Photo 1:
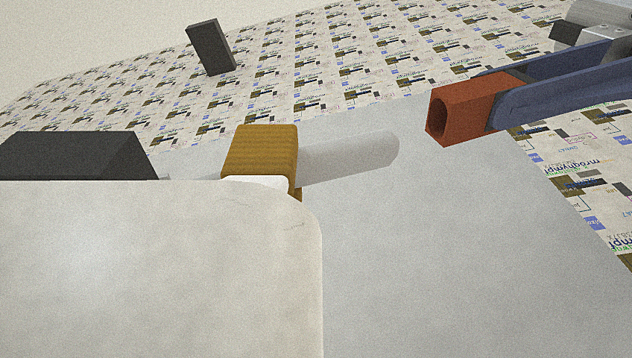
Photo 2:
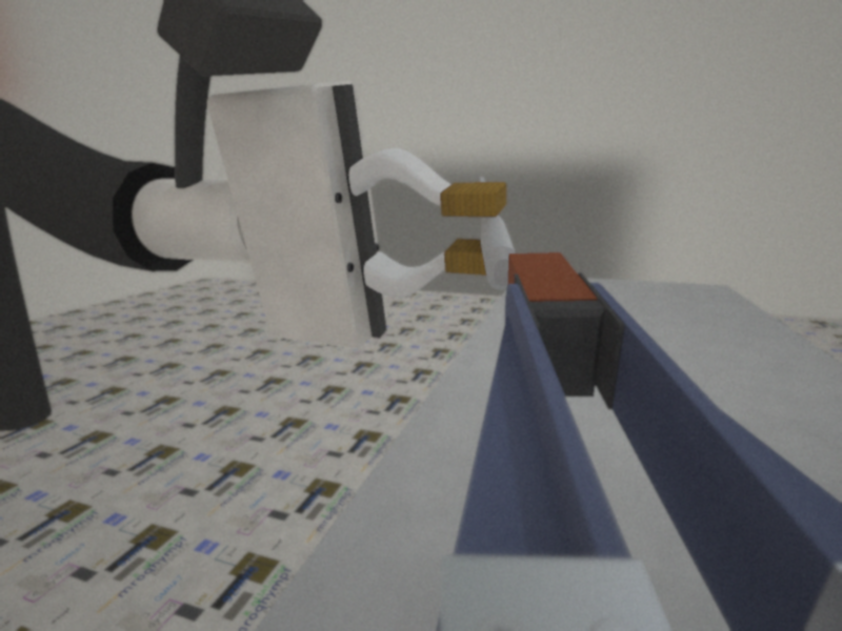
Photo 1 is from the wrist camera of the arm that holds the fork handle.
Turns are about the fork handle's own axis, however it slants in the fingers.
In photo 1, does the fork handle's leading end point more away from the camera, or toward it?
Away

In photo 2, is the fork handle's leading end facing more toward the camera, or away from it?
Toward
